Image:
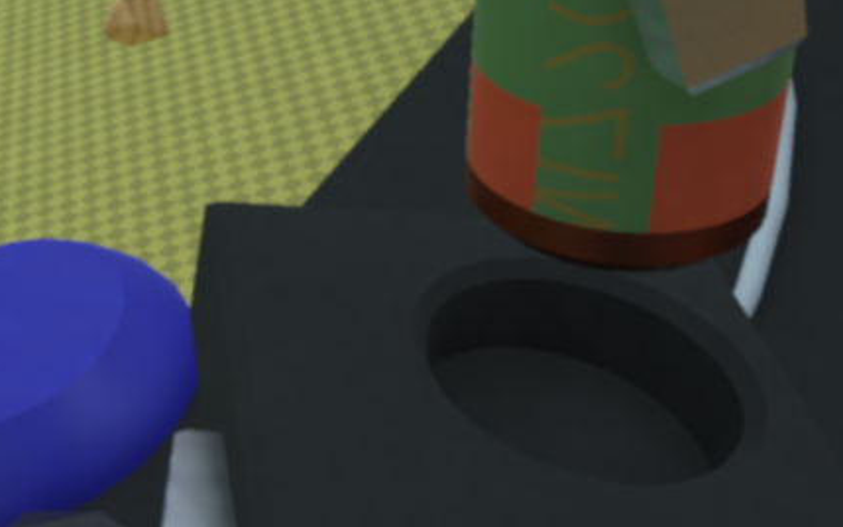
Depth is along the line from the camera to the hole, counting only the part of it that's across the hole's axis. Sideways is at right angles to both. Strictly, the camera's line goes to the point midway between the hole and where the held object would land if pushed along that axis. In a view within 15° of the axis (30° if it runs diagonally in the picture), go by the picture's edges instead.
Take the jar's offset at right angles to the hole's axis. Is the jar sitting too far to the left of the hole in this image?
Yes

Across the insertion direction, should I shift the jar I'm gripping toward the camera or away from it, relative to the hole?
I should shift it away from the camera.

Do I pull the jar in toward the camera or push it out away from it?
Push it out away from the camera, 1.6 mm.

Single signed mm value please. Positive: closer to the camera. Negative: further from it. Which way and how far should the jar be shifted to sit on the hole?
-1.6

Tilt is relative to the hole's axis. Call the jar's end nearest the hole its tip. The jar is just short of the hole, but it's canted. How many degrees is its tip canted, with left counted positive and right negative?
-9°

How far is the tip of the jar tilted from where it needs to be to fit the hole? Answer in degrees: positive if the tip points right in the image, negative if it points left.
+9°
